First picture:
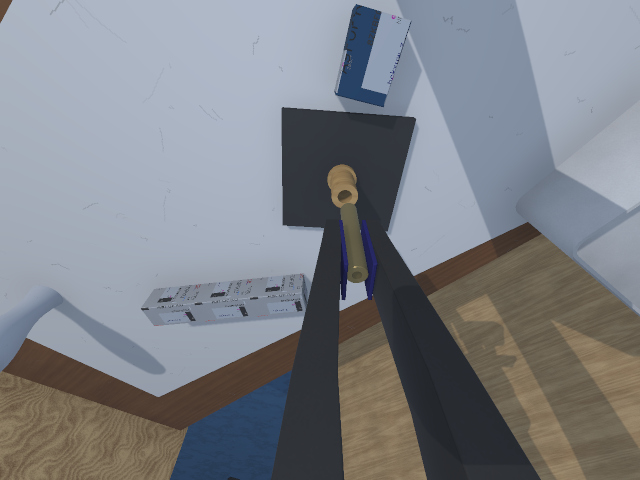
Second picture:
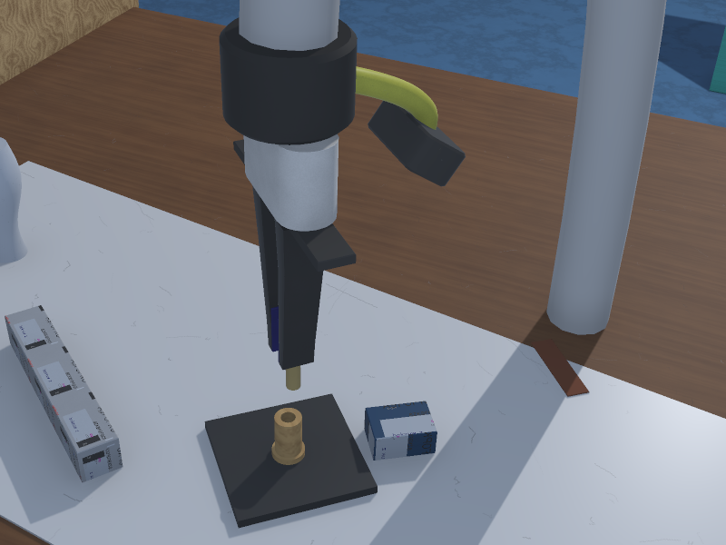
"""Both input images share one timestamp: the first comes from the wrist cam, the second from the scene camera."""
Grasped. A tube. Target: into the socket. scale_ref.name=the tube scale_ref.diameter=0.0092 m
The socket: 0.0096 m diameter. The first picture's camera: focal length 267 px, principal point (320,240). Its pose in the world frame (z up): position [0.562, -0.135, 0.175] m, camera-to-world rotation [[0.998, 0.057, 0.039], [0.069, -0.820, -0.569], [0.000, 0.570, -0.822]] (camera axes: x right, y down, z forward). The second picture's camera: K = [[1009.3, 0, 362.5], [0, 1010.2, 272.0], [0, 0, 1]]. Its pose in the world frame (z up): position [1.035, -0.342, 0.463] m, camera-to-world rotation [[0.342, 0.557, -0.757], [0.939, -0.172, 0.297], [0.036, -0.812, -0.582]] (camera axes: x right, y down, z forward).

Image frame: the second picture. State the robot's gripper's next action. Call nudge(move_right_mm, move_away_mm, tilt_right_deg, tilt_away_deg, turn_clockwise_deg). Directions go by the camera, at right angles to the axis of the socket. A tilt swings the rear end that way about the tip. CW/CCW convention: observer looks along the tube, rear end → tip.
nudge(-3.5, -1.4, 1, -1, 0)
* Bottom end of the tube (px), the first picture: (348,210)
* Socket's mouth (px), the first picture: (344,196)
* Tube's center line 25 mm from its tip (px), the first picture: (351,234)
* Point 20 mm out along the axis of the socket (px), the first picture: (347,211)
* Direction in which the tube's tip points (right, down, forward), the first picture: [0.02, -0.57, 0.82]
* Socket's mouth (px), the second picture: (288,417)
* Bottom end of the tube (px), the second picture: (293,385)
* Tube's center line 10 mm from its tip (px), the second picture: (293,373)
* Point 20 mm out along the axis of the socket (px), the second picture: (287,393)
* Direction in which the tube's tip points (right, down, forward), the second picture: [-0.03, 0.83, 0.56]
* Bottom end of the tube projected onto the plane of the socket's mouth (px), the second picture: (293,415)
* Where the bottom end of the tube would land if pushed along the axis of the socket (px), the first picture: (345,191)
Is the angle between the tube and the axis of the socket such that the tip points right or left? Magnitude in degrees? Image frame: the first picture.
1° right
